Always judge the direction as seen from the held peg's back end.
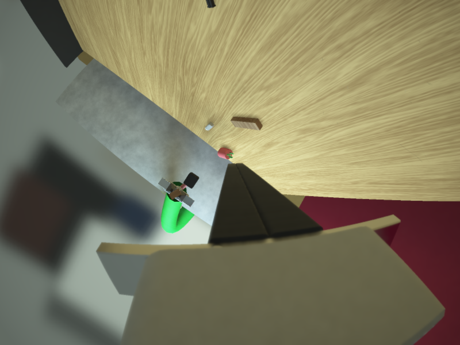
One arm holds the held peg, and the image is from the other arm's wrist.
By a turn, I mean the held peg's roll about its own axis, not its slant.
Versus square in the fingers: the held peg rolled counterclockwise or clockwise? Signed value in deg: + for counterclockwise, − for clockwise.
22.8
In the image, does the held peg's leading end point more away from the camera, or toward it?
Toward
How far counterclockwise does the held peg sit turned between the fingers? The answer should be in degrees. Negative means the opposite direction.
22.8
